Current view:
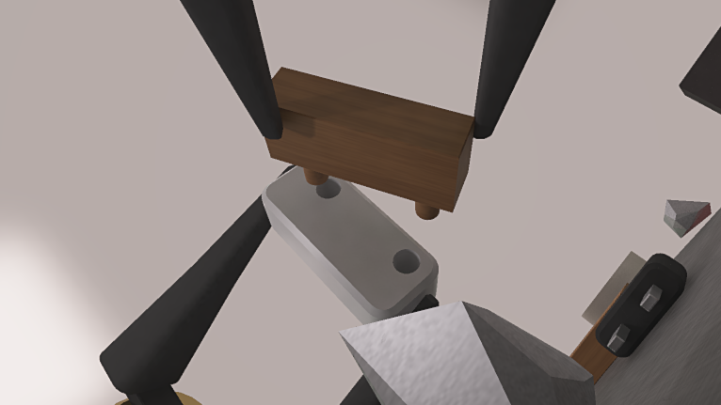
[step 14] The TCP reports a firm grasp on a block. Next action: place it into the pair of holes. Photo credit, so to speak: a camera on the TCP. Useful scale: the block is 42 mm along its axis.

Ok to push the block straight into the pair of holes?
Not yet. Turn the block 26° clockwise, as seen from its rear end. Shift the block 3.0 mm left and 7.4 mm to the near side. Then guide it straight in.
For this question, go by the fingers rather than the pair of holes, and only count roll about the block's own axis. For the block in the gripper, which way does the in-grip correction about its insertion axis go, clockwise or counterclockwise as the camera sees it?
counterclockwise
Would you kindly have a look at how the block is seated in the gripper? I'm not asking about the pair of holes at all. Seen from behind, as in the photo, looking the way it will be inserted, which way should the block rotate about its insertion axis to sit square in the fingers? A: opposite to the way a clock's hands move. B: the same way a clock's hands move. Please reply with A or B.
A
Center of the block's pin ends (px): [371, 193]
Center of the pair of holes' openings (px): [365, 223]
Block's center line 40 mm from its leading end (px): [363, 113]
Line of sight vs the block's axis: 36°
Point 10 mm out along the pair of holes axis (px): [363, 207]
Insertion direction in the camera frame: [0.00, 0.62, 0.78]
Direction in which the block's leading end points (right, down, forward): [0.00, 0.62, 0.78]
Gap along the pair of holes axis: 7.2 mm
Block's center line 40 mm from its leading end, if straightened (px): [363, 113]
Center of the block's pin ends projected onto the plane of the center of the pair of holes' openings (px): [372, 205]
